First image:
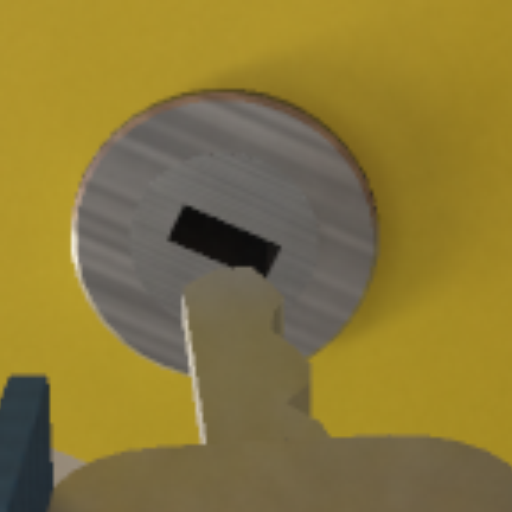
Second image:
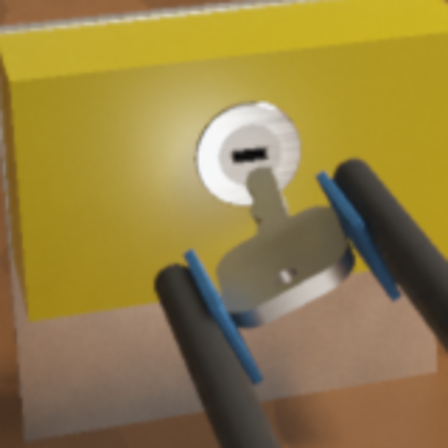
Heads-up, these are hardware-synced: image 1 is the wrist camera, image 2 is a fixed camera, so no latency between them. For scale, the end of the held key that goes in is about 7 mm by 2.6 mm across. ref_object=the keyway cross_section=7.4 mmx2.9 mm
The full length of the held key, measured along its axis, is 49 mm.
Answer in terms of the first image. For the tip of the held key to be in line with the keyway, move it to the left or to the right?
left

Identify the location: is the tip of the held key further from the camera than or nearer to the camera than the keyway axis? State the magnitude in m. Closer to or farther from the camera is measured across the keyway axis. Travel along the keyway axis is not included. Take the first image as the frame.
nearer, 0.0005 m

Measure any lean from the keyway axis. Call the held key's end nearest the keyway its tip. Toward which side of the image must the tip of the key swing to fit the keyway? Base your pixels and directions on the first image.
Right

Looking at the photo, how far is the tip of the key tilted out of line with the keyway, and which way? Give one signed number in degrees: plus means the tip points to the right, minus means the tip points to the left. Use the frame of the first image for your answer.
-7°

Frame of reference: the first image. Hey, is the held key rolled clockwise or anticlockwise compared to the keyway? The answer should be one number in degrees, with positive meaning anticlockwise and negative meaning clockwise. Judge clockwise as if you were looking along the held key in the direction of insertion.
25

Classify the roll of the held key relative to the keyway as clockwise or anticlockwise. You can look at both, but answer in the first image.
anticlockwise
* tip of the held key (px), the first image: [234, 286]
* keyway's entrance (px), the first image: [224, 242]
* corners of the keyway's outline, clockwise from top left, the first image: [183, 203], [282, 246], [264, 281], [166, 239]
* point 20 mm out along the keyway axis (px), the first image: [209, 364]
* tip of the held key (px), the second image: [256, 174]
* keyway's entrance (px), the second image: [249, 155]
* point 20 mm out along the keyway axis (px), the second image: [274, 191]
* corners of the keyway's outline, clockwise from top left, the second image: [231, 150], [267, 145], [268, 159], [231, 164]
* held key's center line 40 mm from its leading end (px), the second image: [286, 271]
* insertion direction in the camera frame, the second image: [-0.28, -0.22, 0.94]
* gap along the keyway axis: 0.0087 m
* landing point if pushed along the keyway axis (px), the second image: [245, 159]
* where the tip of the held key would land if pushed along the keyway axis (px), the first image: [239, 238]
